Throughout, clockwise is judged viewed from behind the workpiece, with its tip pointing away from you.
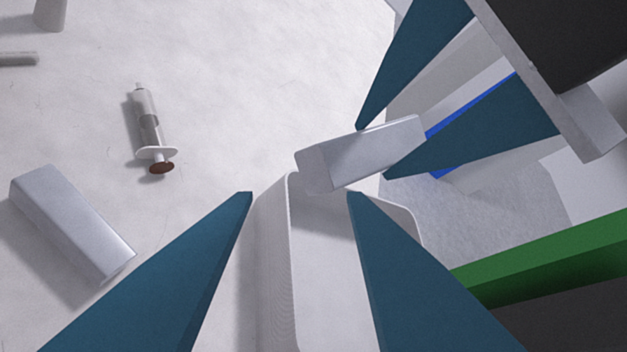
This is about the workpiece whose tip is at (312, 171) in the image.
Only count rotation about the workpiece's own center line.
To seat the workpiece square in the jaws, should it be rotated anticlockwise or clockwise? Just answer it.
clockwise
